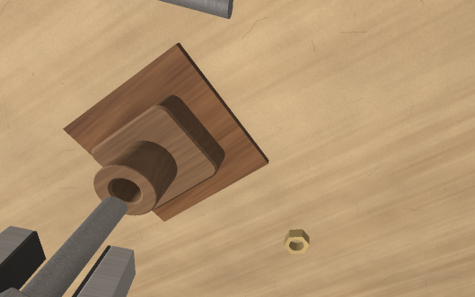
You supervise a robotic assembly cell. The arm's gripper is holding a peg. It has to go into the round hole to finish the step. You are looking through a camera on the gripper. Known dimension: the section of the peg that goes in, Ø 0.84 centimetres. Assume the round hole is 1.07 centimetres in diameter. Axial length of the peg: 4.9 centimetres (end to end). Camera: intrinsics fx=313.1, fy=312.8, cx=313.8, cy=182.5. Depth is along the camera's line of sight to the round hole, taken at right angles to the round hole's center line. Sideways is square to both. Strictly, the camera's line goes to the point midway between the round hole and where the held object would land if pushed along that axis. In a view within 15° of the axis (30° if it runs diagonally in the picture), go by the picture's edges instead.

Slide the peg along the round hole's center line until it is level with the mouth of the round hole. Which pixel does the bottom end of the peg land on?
(125, 194)
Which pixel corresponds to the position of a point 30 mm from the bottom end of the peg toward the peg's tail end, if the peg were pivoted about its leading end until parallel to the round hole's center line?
(57, 269)
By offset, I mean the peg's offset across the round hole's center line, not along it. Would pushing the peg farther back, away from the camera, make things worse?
Yes
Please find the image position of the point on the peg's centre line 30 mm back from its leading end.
(59, 273)
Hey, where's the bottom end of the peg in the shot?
(115, 205)
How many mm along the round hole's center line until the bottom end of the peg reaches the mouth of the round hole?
7.3 mm
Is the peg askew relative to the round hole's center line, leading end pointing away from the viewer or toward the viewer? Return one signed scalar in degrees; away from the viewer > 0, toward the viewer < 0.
-3
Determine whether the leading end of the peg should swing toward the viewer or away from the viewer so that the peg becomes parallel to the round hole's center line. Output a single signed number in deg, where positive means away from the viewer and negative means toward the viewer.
3
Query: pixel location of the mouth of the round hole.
(125, 192)
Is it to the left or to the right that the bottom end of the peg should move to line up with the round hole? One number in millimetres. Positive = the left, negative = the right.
0.6
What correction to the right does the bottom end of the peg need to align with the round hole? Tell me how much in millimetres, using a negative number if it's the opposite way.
-0.6
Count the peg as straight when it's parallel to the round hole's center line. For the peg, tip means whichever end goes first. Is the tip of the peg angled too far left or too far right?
Too far left
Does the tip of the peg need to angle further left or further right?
Further right
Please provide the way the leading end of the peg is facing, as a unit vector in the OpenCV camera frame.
[0.00, -0.57, 0.82]
